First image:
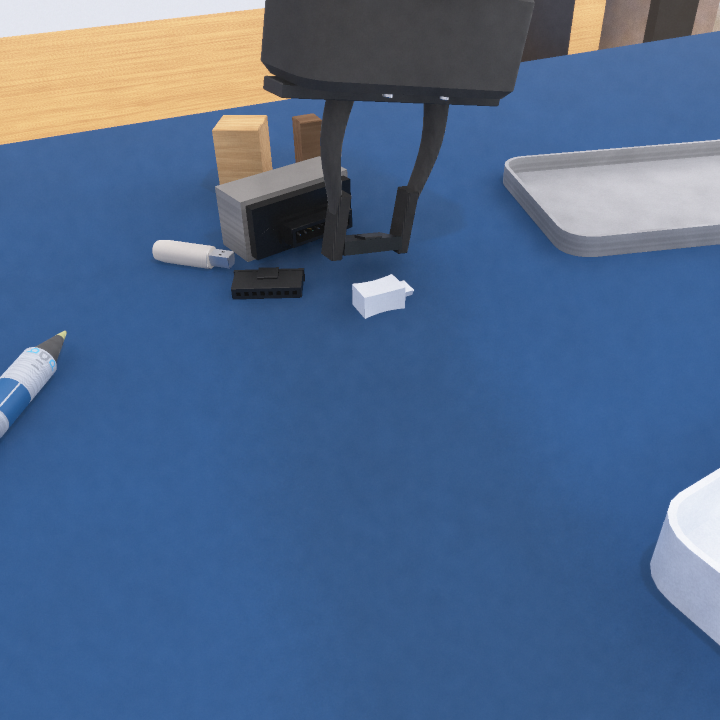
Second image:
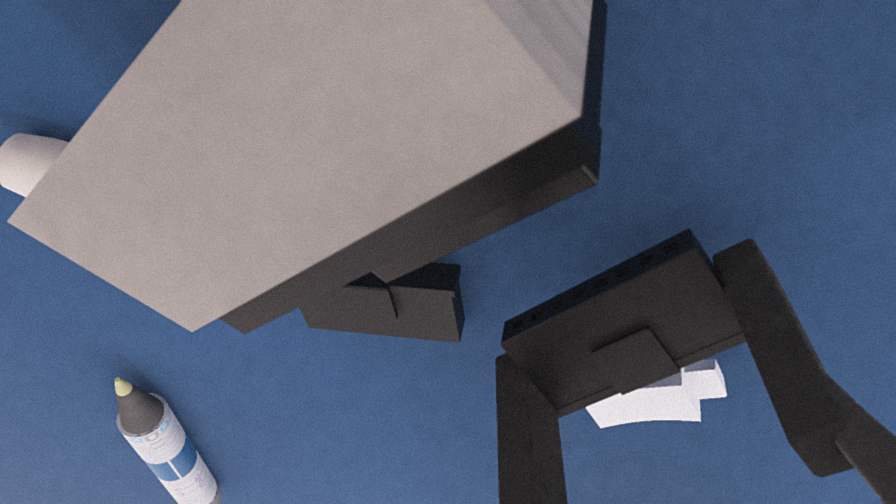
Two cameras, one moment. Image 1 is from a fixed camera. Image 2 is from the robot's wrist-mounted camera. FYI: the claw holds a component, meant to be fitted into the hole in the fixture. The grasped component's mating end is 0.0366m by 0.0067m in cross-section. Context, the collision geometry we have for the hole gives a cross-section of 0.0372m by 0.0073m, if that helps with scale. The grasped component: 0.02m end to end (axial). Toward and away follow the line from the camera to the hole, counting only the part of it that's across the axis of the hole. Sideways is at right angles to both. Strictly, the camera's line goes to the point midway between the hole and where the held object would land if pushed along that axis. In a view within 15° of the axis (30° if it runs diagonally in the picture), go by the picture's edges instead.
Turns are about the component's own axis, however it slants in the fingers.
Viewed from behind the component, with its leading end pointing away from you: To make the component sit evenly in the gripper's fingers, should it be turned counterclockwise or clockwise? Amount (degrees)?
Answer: 0°
